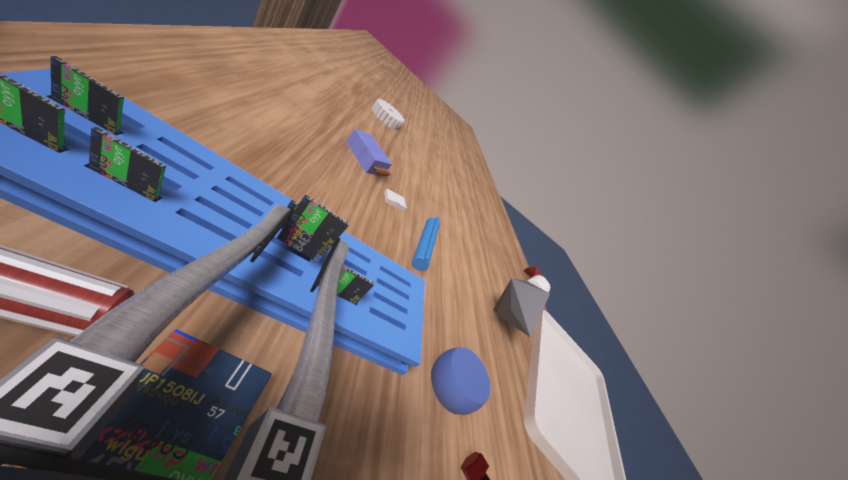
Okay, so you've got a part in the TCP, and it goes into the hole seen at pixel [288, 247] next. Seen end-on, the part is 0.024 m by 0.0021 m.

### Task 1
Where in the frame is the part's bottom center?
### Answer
(298,249)
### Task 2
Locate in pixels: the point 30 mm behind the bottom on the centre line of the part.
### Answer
(325,212)
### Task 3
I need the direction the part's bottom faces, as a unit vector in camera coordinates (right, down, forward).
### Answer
[-0.65, 0.60, 0.47]
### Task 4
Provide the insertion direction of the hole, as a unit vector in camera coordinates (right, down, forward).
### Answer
[-0.63, 0.61, 0.48]
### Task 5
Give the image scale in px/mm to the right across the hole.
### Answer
2.0
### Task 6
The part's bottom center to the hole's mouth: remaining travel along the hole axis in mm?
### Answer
5.6 mm
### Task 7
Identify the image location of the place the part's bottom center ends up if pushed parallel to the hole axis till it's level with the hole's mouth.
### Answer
(294,255)
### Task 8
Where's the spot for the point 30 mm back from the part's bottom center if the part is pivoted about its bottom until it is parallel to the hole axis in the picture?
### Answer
(324,212)
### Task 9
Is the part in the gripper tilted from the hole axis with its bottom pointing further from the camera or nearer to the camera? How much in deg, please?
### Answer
0°
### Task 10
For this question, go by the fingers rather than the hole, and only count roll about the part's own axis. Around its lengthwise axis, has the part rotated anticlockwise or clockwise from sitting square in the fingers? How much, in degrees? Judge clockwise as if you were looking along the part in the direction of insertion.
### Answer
0°
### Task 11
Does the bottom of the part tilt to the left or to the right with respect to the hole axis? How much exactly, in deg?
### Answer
left, 2°
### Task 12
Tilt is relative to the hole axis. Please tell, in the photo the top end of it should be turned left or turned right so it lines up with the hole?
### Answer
left
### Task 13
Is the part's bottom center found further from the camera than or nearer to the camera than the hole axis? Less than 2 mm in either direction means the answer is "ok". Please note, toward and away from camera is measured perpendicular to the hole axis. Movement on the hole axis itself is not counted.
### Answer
nearer
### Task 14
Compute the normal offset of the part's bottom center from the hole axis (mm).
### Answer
5.8 mm
